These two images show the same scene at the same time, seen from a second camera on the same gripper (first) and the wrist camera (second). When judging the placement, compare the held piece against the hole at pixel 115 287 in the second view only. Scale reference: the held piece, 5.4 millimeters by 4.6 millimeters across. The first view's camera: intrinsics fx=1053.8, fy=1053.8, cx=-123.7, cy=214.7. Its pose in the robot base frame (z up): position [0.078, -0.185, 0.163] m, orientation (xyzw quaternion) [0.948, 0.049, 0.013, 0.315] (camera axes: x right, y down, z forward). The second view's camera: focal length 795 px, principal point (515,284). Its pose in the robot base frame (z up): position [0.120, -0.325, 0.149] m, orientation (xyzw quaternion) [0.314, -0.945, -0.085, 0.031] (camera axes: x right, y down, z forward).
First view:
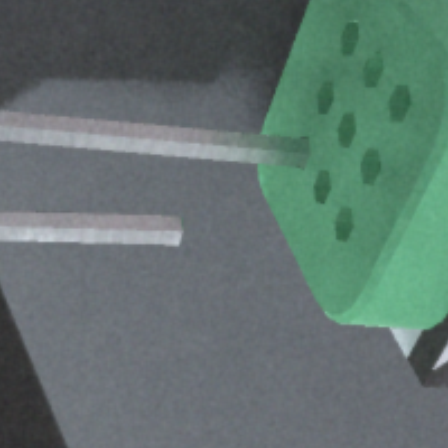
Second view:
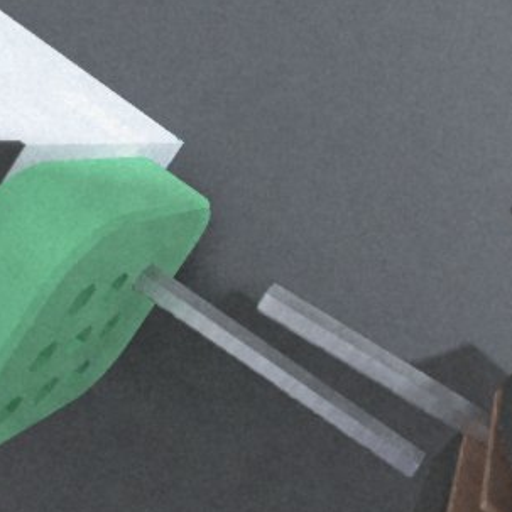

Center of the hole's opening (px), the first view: (322,186)
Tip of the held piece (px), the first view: (179,229)
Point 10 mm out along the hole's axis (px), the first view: (258,181)
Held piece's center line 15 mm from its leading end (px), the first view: (86,227)
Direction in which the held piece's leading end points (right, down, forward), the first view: [1.00, 0.03, 0.01]
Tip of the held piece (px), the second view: (264,295)
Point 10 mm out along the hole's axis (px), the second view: (170,325)
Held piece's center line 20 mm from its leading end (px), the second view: (375,363)
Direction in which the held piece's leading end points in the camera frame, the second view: [-0.84, -0.53, -0.10]
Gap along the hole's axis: 18.7 mm
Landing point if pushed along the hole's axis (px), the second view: (162,223)
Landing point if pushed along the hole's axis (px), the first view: (292,239)
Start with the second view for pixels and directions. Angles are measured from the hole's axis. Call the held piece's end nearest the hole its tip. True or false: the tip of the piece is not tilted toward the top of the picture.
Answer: True
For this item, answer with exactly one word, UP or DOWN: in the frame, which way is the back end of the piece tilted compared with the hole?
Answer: UP
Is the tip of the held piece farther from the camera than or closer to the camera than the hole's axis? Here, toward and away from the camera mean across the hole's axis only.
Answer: Closer
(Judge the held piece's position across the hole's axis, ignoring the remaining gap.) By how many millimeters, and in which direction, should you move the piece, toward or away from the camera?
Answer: 2.7 mm away from the camera
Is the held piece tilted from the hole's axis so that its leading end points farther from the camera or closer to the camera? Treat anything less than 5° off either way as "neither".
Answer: neither
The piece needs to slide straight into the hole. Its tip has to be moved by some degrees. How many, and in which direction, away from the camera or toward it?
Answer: 2 degrees, toward the camera.
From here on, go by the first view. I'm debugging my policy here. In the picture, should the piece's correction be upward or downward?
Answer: Upward
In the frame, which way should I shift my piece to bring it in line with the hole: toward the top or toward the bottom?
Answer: top
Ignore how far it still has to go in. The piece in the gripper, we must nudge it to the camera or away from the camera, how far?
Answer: To the camera, 8.2 mm.
